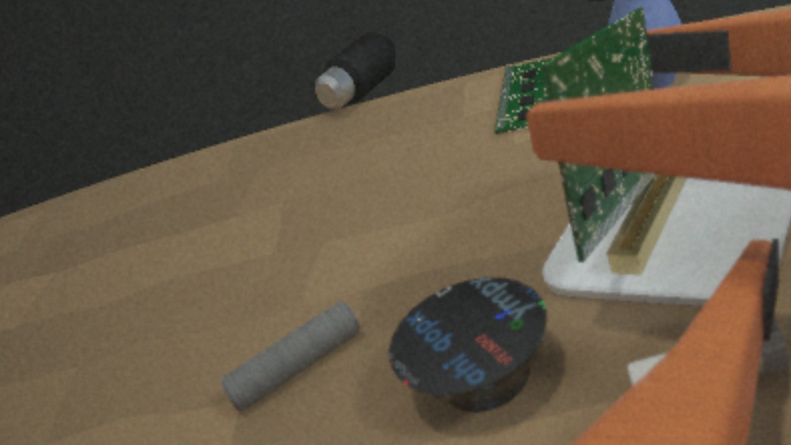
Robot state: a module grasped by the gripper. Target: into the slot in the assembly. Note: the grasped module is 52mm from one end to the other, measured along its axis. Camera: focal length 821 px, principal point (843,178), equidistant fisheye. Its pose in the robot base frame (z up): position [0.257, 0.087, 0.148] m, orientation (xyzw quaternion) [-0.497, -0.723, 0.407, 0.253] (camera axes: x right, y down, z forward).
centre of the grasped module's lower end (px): (625,208)
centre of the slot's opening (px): (658,183)
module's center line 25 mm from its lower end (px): (612,126)
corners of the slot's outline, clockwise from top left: (681,129), (691,129), (630,249), (618,248)
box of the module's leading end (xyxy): [580, 167, 662, 261]
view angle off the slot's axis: 58.4°
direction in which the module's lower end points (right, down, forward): [0.05, 0.92, 0.38]
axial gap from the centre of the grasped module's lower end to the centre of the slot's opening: 7.8 mm
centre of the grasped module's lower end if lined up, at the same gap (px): (654,162)
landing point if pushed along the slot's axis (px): (630,230)

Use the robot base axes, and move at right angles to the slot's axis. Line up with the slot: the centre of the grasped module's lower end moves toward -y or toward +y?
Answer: -y

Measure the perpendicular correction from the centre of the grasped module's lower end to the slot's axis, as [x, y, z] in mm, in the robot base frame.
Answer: [-24.7, -6.1, 0.0]

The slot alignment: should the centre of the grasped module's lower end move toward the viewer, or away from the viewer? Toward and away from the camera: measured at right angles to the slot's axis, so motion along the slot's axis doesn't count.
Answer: away

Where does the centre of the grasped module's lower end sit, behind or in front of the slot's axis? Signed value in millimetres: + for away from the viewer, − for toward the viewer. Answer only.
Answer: -22.8

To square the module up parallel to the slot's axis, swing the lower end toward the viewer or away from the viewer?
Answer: away

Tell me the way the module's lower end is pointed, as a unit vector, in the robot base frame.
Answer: [0.16, 0.08, -0.98]

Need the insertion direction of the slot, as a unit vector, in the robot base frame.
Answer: [0.00, 0.00, -1.00]
